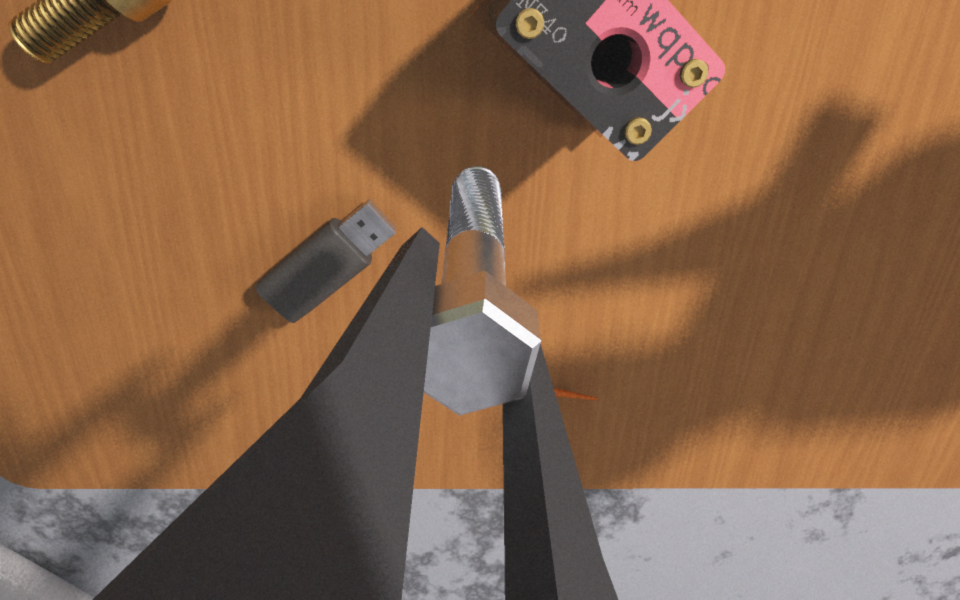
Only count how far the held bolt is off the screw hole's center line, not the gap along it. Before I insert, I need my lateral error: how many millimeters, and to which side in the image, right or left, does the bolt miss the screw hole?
29.1 mm, left
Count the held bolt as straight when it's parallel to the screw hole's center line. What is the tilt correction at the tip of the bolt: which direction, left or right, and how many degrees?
Left, 2°
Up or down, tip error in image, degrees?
Up 3°
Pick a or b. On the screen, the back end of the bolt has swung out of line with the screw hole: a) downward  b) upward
a
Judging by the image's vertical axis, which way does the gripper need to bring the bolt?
Up
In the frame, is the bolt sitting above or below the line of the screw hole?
Below
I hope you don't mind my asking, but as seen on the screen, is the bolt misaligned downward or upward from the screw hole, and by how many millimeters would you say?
Downward, 23.0 mm
